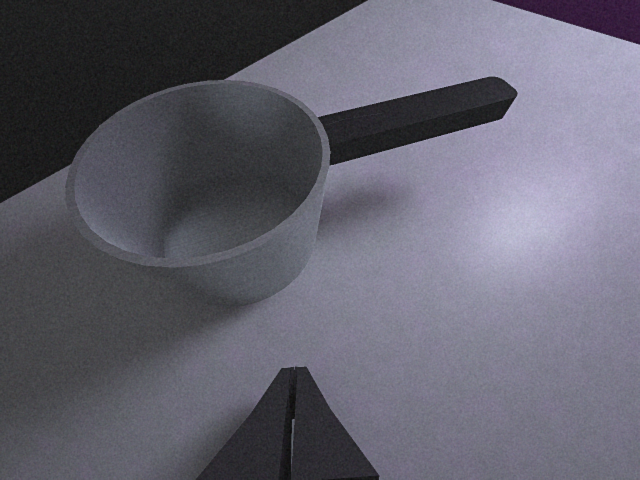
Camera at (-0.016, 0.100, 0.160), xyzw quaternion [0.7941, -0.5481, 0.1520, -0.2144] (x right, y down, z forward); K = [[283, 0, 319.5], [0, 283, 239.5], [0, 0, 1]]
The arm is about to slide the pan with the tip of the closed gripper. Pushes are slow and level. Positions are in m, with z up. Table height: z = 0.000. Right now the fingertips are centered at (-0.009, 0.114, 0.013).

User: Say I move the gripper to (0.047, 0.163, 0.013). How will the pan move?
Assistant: It slides along with almost no turn.

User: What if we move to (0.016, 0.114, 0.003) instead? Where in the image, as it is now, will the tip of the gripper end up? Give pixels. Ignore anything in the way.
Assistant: (314, 332)

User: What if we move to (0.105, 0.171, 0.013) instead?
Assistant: (284, 175)

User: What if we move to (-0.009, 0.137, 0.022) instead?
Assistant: (246, 356)
